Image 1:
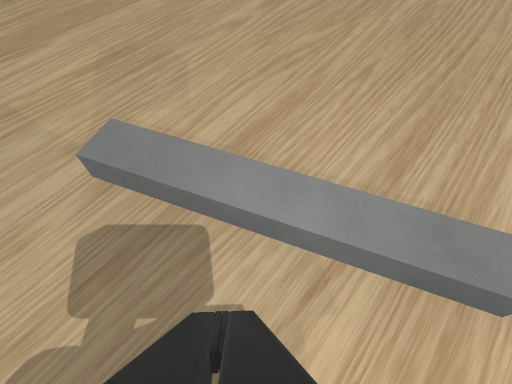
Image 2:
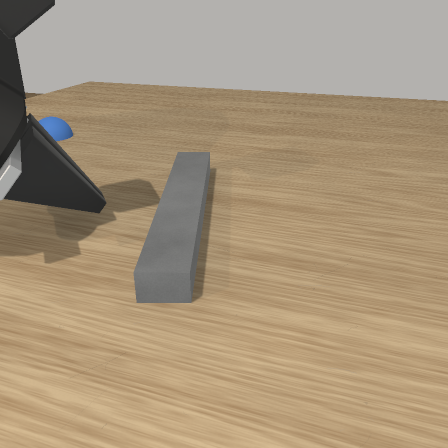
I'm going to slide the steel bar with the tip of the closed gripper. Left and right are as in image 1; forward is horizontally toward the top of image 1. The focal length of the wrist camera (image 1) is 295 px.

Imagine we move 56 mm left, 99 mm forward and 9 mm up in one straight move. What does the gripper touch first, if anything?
The steel bar
